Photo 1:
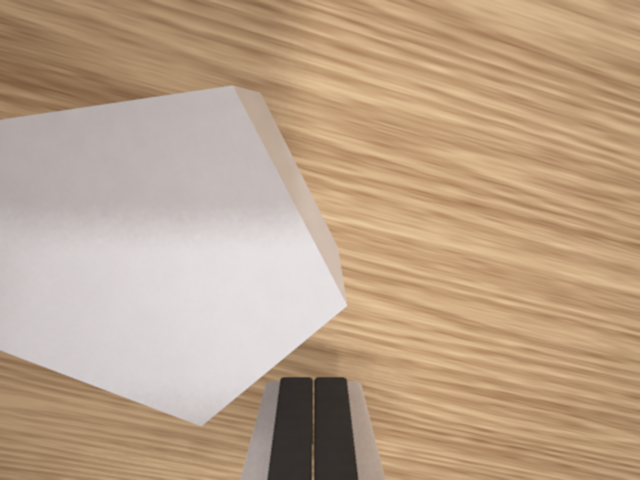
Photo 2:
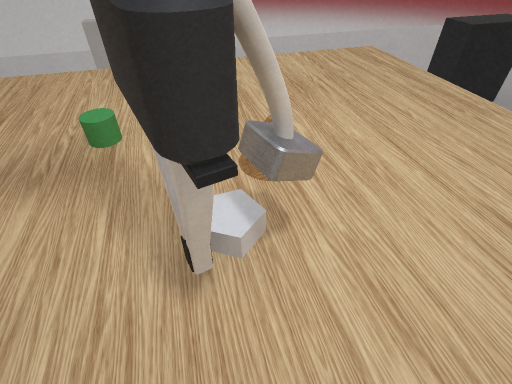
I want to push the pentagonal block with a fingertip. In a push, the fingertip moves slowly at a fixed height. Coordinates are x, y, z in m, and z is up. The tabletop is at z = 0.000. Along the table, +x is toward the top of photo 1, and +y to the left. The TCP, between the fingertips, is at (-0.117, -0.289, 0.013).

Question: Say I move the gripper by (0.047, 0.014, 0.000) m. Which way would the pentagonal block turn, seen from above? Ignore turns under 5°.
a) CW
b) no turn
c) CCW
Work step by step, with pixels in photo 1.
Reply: The push goes from (313, 406) to (235, 212).
In photo 1, it goes mostly up.
The center of mass is at (181, 245).
The push's line passes right of the center of mass.
Pushing up, right of the center of mass, turns it counterclockwise.
Answer: c
